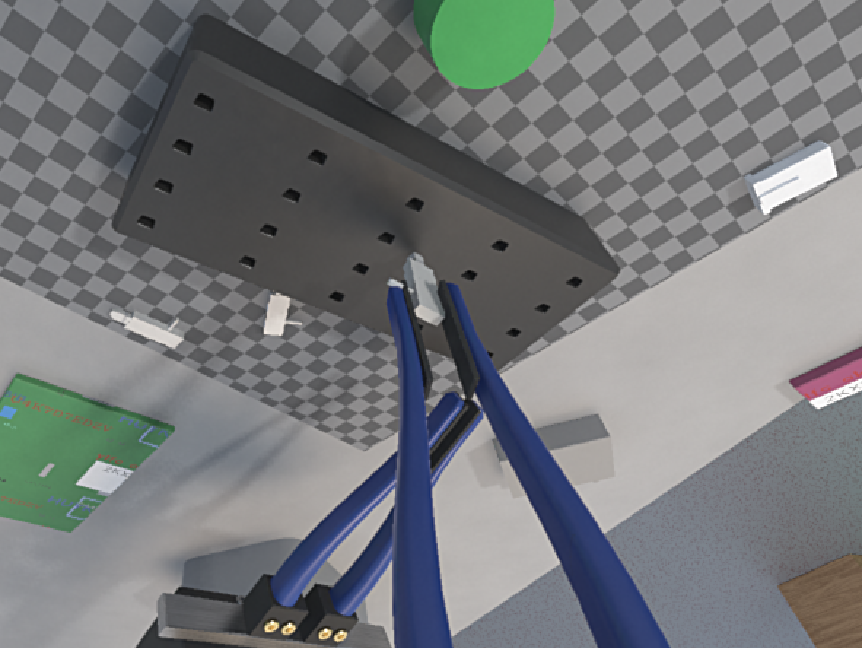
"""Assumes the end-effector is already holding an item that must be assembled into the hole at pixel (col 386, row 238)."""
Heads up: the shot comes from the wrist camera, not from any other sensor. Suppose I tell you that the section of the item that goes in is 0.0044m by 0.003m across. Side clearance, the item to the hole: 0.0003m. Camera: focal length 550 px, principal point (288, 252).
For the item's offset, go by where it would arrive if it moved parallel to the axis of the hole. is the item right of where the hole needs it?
yes
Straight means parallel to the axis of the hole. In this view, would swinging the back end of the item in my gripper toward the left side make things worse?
Yes
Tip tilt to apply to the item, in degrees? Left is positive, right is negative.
+3°
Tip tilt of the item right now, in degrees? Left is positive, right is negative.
-3°
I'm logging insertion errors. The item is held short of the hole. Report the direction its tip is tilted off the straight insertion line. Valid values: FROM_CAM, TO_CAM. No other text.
FROM_CAM
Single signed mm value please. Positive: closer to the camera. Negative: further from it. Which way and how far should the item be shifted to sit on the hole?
8.3
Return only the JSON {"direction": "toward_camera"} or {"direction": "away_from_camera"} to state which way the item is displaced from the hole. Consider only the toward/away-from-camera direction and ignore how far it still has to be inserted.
{"direction": "away_from_camera"}
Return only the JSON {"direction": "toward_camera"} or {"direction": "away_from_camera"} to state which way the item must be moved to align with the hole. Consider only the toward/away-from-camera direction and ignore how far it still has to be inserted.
{"direction": "toward_camera"}
